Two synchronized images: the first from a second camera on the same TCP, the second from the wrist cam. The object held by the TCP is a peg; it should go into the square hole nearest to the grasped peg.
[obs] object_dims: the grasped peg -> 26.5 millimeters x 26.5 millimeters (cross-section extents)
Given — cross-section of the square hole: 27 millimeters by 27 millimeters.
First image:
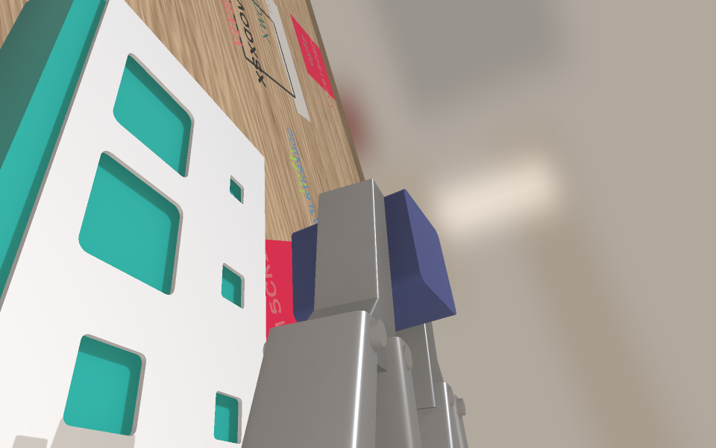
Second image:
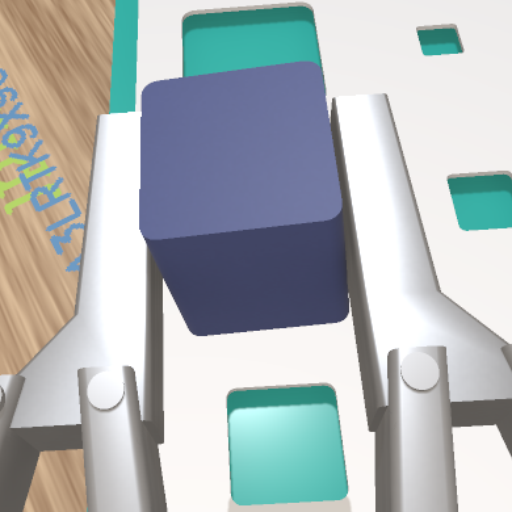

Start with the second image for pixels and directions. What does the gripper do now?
Tilt the peg's back end 5° to the right, pivoting on its leading end. Shift the peg 3.2 mm to the right and 8.6 mm nearer to the camera. Then push it straight in.
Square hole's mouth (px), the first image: (109, 385)
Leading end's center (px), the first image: (319, 290)
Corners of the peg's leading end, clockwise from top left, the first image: (291, 229), (338, 267), (346, 348), (293, 320)
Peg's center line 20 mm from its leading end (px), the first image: (383, 268)
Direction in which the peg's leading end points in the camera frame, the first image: [-0.88, 0.33, 0.33]
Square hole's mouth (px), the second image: (285, 441)
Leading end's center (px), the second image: (262, 255)
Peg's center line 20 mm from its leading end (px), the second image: (247, 195)
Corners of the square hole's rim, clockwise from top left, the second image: (225, 388), (334, 382), (350, 499), (231, 506)
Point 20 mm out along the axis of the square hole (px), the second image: (284, 413)
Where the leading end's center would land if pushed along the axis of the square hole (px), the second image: (270, 405)
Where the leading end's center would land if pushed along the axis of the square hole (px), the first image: (107, 356)
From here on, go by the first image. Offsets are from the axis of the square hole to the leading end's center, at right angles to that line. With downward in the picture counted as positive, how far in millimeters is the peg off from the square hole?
-9.0 mm
